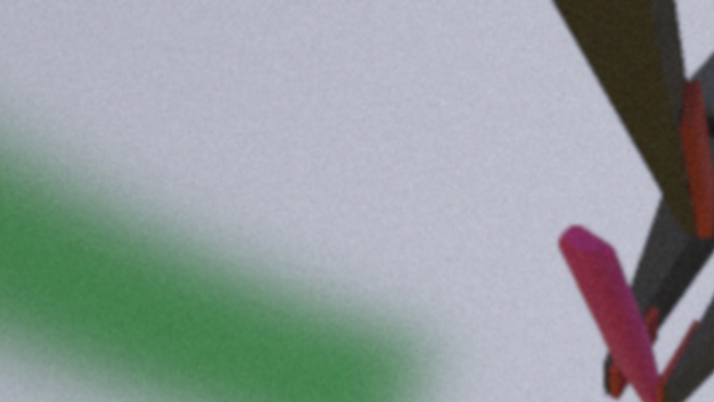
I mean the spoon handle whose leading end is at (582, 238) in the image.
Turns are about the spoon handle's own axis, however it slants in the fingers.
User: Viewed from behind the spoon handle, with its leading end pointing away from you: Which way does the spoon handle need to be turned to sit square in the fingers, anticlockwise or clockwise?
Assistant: clockwise
